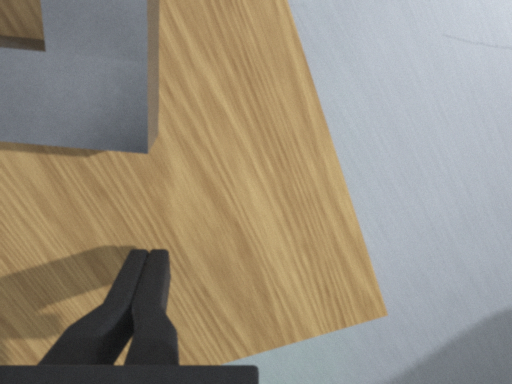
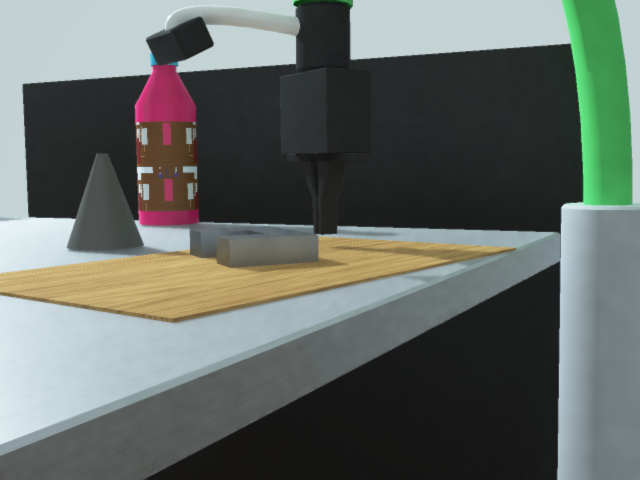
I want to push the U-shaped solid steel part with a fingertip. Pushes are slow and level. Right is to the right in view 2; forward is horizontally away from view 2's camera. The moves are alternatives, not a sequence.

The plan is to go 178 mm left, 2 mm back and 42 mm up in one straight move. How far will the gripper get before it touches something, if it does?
All the way

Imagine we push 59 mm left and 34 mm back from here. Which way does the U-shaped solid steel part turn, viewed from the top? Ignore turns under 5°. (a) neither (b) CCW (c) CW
b

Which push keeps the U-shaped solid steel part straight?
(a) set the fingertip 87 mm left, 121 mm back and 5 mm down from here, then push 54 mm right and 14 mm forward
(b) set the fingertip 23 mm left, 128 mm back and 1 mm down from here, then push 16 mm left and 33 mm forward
(b)

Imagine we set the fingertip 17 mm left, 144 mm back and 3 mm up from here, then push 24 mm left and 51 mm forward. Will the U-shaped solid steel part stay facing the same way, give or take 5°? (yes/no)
yes

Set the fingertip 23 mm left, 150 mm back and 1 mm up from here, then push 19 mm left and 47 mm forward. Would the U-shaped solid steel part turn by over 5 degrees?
No.

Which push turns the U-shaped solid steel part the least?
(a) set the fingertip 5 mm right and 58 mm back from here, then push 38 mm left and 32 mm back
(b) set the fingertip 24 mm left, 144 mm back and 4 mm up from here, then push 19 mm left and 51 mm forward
(b)

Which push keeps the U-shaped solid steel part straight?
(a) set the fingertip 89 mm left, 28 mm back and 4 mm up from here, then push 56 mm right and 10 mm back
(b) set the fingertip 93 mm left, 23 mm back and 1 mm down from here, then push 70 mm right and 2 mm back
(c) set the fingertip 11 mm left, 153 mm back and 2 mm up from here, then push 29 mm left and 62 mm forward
(c)
